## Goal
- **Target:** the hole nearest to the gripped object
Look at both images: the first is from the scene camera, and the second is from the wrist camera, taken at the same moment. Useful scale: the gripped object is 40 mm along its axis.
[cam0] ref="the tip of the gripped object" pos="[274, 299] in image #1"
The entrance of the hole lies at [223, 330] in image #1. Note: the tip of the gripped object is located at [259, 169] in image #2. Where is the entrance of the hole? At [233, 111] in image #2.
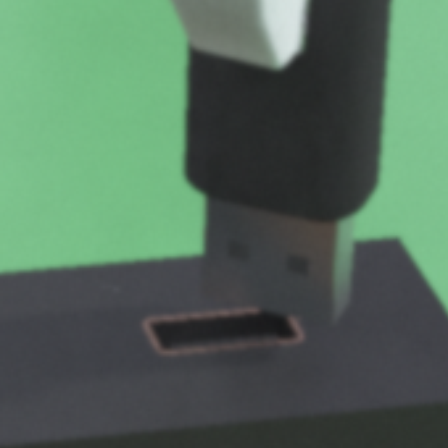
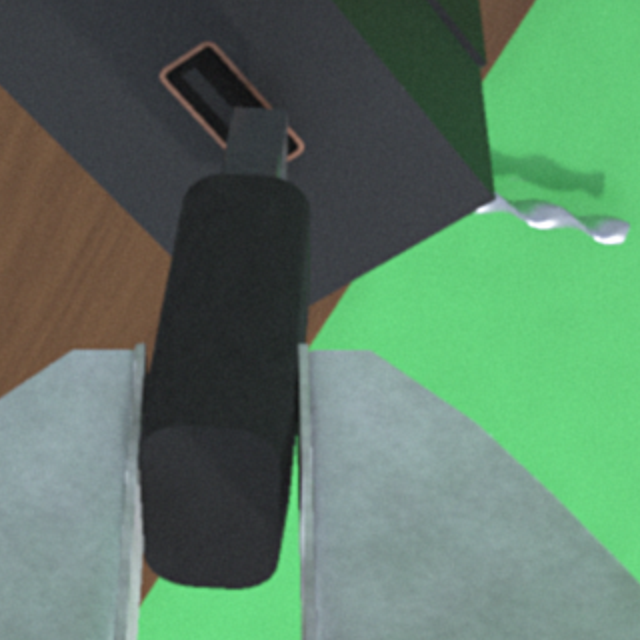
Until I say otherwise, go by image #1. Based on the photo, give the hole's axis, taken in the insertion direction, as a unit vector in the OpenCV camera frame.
[-0.02, 0.85, 0.52]
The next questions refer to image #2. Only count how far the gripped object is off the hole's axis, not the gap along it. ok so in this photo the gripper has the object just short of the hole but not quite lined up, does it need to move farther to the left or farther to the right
farther to the left
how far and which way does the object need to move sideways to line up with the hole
2.5 mm left
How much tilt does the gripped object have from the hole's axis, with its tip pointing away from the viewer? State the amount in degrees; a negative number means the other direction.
1
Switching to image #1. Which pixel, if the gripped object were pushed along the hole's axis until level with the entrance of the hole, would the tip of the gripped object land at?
[271, 328]
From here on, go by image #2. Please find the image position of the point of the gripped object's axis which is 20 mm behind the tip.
[237, 319]
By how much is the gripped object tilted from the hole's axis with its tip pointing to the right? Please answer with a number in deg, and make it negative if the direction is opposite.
3
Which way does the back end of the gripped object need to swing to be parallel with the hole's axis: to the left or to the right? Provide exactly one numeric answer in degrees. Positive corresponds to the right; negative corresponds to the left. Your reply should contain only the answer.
3
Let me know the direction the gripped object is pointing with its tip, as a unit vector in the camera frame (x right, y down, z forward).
[0.08, -0.67, 0.74]
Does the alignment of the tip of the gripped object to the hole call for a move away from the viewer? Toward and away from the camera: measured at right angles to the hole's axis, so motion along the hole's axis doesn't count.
No
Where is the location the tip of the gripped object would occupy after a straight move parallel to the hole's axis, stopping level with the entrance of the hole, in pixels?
[260, 148]
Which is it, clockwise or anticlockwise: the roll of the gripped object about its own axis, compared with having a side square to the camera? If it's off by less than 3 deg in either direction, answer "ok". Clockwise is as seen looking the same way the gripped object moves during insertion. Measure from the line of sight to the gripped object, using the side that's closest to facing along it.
Anticlockwise
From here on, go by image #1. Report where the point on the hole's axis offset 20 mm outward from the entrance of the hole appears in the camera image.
[242, 130]
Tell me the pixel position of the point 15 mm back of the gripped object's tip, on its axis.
[282, 152]
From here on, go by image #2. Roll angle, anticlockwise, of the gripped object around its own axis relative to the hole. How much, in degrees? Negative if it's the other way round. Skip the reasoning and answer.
-38
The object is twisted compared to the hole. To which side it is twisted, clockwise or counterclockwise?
Clockwise
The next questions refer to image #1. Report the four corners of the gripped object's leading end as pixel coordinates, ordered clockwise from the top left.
[218, 270], [350, 301], [332, 329], [199, 297]
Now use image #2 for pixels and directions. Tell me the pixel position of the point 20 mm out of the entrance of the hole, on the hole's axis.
[223, 262]
